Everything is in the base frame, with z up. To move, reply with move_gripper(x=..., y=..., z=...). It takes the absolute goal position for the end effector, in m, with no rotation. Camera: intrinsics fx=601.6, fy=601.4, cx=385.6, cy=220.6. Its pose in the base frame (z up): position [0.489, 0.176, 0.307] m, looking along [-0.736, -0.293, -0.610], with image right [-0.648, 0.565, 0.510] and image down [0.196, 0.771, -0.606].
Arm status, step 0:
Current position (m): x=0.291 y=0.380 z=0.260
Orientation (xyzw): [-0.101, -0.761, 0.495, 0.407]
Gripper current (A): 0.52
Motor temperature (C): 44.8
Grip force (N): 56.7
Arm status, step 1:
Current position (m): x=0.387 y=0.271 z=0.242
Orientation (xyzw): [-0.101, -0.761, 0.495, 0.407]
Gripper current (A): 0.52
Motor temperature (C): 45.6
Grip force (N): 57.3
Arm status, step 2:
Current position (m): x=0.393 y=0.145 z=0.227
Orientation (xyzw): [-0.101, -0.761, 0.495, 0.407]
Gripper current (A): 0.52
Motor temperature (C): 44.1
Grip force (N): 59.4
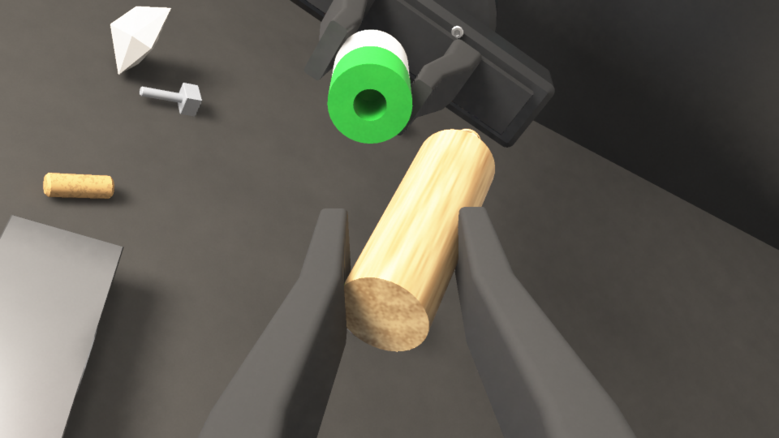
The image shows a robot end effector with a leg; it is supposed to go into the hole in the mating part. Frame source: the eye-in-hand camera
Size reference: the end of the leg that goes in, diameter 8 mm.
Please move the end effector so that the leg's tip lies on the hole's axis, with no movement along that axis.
move_gripper(x=0.413, y=0.125, z=0.222)
